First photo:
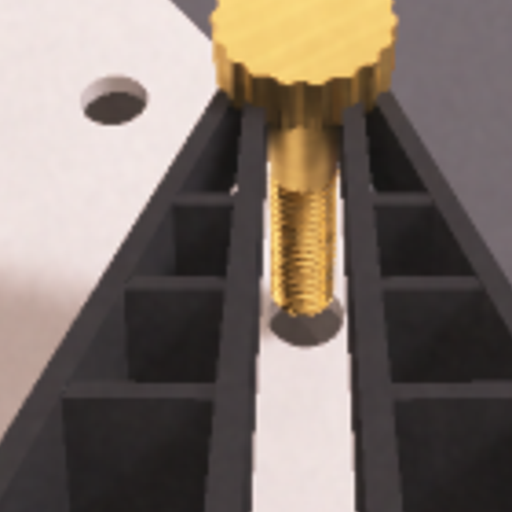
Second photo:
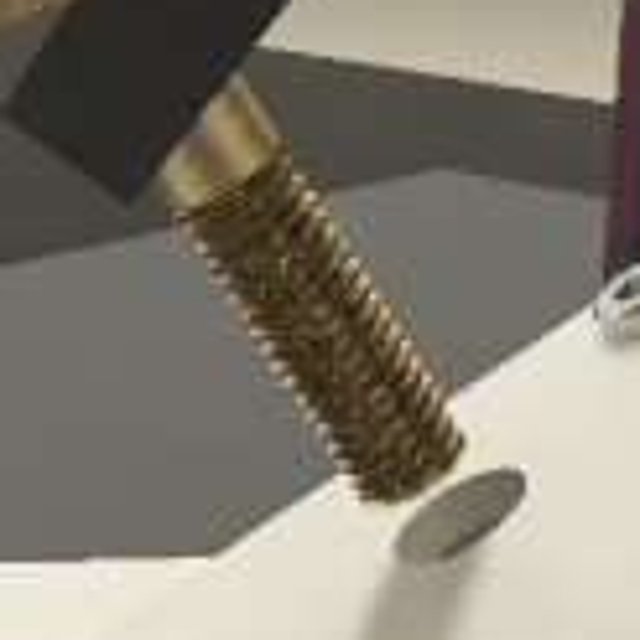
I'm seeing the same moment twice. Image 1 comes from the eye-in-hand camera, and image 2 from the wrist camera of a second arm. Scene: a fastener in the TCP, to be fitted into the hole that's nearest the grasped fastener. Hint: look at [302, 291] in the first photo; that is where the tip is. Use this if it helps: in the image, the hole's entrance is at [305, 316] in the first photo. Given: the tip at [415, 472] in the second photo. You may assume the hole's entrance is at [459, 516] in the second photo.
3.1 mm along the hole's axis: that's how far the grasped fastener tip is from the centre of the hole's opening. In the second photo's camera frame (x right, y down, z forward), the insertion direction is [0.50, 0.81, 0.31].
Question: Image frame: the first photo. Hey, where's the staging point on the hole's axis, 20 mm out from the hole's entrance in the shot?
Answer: [306, 174]
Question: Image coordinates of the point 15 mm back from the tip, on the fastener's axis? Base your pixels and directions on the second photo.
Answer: [250, 213]
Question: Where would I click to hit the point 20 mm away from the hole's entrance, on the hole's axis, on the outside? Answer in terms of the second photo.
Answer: [239, 172]
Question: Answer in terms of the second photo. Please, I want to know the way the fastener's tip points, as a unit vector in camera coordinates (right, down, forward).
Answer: [0.50, 0.81, 0.31]
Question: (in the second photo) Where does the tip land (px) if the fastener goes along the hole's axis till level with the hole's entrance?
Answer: [448, 522]
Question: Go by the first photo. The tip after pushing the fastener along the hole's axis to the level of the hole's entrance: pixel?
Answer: [302, 311]
